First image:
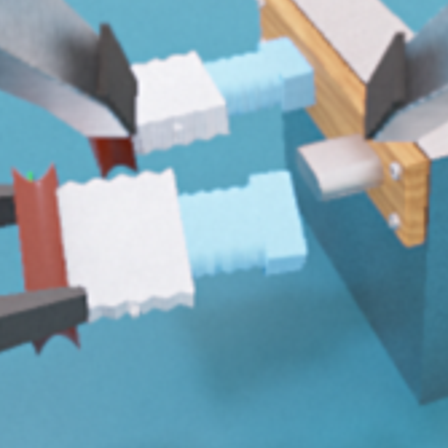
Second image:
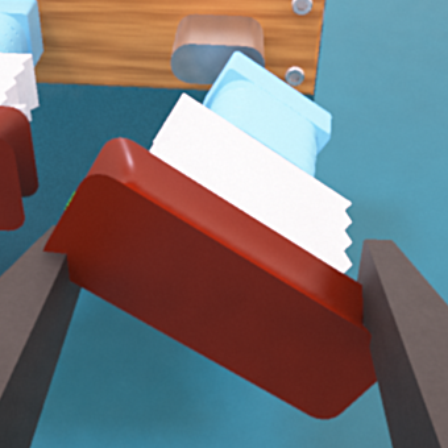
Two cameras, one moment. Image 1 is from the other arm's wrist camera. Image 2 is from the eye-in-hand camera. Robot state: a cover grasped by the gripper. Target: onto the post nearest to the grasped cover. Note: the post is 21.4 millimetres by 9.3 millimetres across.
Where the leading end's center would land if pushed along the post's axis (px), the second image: (267,90)
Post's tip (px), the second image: (217,65)
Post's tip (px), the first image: (308,174)
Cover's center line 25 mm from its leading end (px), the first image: (207,233)
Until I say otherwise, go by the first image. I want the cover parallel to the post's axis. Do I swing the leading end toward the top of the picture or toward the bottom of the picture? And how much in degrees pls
7° up
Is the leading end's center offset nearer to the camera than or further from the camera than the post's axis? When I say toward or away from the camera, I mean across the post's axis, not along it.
Nearer
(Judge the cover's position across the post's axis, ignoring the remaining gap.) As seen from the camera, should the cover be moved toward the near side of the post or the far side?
far
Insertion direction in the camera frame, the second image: [0.02, -0.64, 0.76]
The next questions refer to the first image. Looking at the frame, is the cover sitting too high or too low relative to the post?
Too low
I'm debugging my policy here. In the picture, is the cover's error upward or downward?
Downward
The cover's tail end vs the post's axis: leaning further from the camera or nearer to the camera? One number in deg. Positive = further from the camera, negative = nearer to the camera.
3
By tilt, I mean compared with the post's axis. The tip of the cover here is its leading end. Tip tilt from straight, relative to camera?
3° toward the camera.
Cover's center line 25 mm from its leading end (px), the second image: (256,156)
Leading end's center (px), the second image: (268,107)
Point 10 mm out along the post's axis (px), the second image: (216,83)
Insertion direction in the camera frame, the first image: [0.94, -0.25, 0.24]
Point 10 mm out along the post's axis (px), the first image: (276,183)
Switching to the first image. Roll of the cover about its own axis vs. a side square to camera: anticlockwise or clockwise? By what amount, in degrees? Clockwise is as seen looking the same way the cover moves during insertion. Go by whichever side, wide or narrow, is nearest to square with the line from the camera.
22° anticlockwise
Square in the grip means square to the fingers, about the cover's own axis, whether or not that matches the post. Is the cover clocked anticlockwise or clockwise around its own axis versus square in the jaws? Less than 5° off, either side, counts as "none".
Clockwise
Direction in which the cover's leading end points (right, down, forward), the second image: [0.14, -0.59, 0.79]
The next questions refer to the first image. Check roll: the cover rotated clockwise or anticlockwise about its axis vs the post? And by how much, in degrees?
30° clockwise
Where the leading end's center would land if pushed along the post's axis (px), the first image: (324,212)
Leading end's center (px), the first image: (294,220)
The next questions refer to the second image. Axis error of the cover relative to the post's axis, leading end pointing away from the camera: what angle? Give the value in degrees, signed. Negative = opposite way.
3
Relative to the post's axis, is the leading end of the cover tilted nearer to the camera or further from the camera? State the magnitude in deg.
3° further
